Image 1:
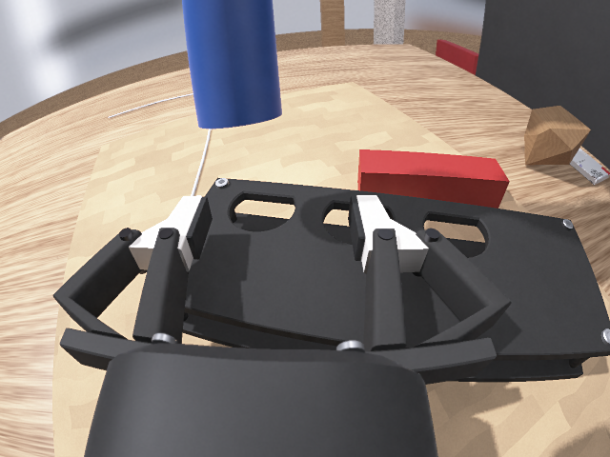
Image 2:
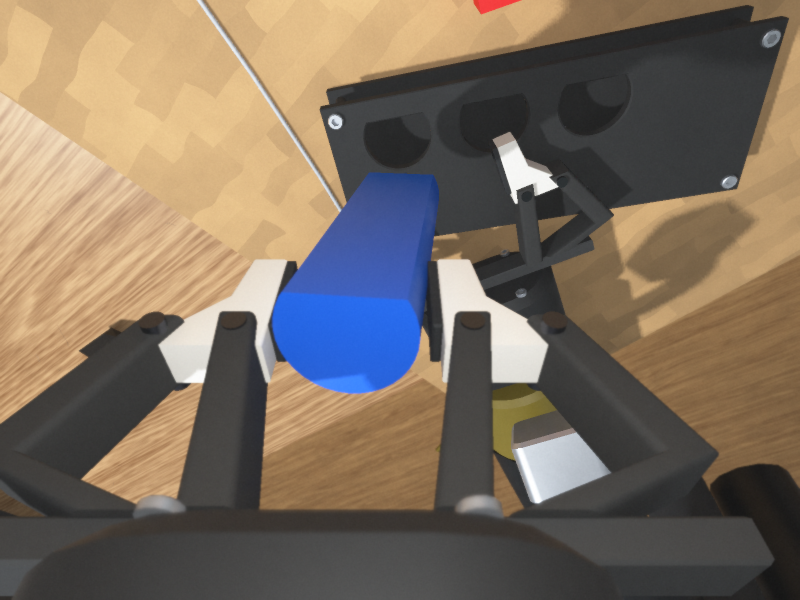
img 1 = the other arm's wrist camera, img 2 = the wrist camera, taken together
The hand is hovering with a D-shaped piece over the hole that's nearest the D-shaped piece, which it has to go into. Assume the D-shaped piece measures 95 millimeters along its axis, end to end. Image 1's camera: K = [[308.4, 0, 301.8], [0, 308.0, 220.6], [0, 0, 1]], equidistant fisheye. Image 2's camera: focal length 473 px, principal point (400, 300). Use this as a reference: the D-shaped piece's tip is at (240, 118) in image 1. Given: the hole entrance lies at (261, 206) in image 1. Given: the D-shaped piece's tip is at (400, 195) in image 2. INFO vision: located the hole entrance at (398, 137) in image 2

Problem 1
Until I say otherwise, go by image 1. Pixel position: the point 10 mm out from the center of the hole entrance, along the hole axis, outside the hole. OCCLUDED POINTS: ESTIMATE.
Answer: (258, 187)

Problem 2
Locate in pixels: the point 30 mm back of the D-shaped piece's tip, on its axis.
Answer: (229, 28)

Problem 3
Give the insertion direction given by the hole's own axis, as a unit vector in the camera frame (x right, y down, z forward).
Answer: [0.06, 0.72, 0.70]

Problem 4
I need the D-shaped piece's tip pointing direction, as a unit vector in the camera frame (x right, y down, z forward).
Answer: [0.07, 0.86, 0.50]

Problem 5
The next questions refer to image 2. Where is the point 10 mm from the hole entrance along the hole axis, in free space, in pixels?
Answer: (398, 147)

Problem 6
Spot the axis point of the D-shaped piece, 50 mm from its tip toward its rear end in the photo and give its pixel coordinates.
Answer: (380, 245)

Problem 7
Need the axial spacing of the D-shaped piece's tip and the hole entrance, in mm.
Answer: 42.8 mm

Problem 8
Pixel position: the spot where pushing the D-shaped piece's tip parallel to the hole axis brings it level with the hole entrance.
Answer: (400, 147)

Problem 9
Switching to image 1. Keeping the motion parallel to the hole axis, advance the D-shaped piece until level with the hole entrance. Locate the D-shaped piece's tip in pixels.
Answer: (258, 213)

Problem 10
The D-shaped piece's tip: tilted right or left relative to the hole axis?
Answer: left

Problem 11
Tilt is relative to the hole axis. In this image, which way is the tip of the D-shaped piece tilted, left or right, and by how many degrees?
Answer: Left, 3 degrees

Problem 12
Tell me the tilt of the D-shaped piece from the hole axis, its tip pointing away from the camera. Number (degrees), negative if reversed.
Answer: -14

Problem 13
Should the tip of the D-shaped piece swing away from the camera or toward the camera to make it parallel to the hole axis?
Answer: away

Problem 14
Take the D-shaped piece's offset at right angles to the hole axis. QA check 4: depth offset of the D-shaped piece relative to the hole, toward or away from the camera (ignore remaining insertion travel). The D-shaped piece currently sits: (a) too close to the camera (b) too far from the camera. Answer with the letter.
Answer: a

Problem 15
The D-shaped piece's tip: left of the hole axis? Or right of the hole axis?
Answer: left

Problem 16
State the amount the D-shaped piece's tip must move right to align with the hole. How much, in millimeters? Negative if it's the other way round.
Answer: 1.7

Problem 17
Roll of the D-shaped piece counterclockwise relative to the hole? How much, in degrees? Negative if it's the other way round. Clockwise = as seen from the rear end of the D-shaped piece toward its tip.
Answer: -11

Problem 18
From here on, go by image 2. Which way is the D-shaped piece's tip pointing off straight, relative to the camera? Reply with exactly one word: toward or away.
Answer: away

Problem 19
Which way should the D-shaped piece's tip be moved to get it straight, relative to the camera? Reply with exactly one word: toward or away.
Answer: toward

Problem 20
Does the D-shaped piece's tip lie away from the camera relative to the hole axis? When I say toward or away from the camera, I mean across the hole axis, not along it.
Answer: yes

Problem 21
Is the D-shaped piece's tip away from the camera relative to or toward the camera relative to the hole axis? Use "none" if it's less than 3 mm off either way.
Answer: away
